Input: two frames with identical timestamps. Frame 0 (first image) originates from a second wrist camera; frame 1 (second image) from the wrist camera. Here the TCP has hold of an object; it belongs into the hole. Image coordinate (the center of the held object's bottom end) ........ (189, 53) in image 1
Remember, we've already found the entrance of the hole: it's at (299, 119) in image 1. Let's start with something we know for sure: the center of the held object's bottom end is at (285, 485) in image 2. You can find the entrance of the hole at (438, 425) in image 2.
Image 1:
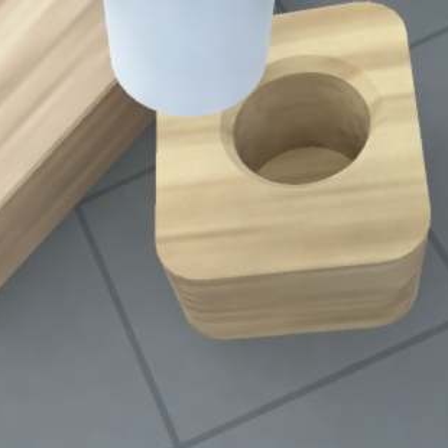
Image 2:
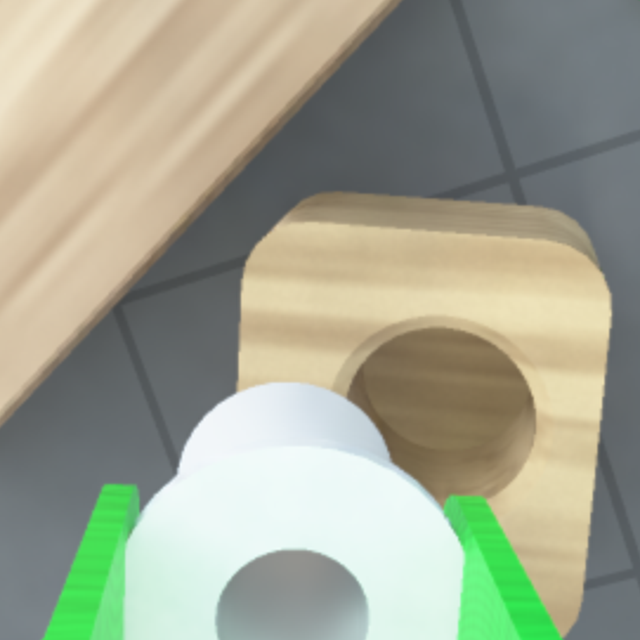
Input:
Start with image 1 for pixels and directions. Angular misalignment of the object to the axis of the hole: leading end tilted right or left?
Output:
Left
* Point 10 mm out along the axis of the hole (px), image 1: (296, 75)
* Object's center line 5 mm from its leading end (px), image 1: (189, 25)
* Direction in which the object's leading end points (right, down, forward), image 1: [0.00, 0.35, 0.94]
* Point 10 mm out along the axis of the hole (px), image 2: (434, 456)
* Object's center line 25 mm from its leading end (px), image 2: (291, 603)
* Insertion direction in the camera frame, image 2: [0.14, -0.19, 0.97]
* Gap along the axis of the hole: 18.9 mm
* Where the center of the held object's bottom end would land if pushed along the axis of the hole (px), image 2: (312, 424)
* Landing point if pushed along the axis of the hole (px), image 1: (210, 137)

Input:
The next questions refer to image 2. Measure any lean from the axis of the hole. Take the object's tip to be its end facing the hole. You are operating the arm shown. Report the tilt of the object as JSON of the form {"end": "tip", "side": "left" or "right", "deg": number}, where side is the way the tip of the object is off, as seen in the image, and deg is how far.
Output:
{"end": "tip", "side": "left", "deg": 11}

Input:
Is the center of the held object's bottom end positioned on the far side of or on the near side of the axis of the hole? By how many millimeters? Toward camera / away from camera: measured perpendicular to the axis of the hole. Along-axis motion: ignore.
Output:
Far side, 4.5 mm

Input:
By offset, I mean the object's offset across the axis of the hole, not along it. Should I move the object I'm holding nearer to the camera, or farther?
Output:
I should move it nearer.
